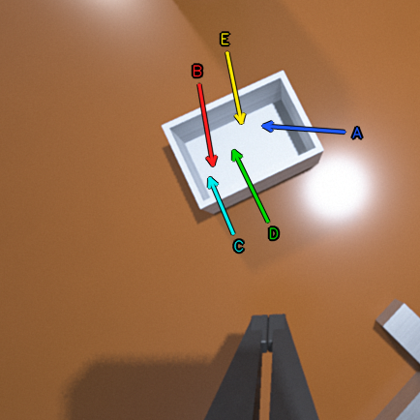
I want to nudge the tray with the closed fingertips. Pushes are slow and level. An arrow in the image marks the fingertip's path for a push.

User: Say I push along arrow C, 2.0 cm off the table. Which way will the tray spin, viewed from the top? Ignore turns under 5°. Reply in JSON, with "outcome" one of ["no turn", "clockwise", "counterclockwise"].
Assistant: {"outcome": "clockwise"}
